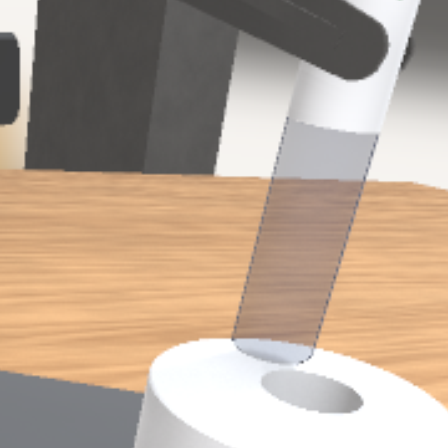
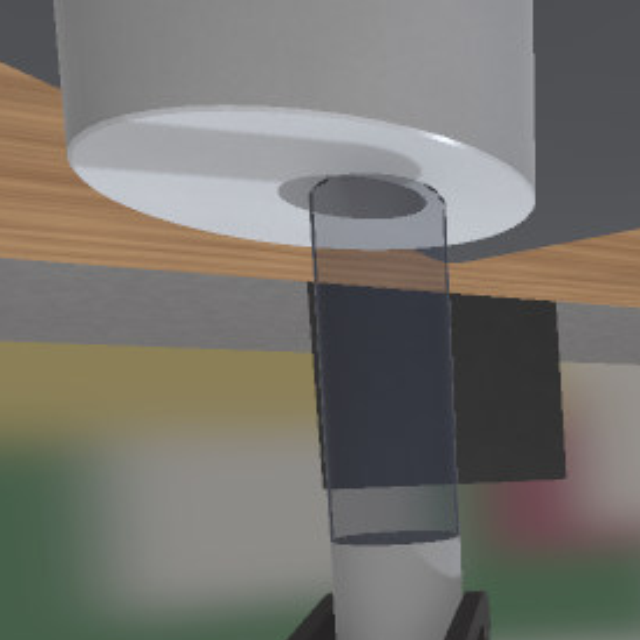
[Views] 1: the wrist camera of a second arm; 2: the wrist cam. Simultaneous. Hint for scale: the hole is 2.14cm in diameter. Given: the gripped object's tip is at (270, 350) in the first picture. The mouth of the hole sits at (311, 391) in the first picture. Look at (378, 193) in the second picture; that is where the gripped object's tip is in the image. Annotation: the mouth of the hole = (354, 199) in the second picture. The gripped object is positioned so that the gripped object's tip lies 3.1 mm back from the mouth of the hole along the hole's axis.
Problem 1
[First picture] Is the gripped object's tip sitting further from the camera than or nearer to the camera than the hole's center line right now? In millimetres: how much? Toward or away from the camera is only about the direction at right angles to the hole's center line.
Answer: 10.1 mm further
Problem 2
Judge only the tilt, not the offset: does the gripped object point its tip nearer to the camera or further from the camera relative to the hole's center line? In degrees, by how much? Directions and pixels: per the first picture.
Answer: 1° nearer
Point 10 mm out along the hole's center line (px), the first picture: (325, 346)
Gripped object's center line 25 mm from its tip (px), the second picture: (388, 383)
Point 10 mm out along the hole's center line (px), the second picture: (357, 268)
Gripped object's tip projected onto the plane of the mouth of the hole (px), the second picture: (377, 169)
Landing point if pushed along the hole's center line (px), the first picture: (267, 363)
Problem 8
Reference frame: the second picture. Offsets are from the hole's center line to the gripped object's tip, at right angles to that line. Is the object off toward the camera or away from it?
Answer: toward
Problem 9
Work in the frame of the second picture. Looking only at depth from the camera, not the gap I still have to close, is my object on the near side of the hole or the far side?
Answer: It's on the near side.
